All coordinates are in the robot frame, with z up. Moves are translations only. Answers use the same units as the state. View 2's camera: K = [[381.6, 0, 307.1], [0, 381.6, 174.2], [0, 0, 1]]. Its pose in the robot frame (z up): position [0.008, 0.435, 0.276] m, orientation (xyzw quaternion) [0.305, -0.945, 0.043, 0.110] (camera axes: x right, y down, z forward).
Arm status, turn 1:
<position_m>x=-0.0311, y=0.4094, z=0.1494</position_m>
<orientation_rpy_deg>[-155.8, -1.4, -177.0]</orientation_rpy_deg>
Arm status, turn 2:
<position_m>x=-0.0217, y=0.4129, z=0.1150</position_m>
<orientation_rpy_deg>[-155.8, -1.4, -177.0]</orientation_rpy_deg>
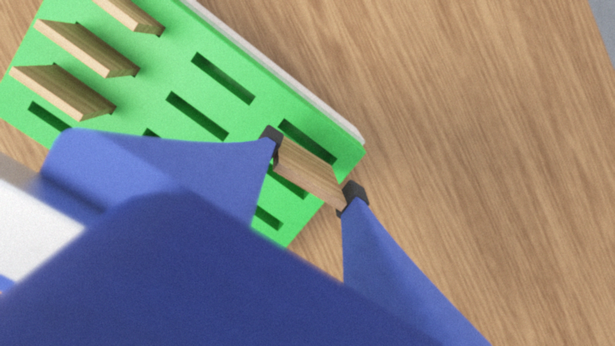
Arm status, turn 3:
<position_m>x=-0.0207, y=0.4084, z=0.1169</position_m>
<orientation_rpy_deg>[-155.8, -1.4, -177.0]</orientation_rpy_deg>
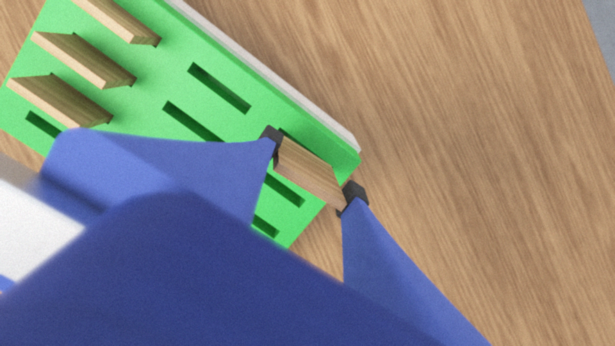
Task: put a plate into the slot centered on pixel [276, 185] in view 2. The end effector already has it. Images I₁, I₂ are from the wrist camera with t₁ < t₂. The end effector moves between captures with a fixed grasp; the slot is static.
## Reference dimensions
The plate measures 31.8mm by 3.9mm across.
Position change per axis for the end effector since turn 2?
x=0.0010, y=-0.0045, z=0.0019
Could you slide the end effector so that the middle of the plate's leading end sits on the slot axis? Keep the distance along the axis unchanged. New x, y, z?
x=-0.0217, y=0.4298, z=0.1080
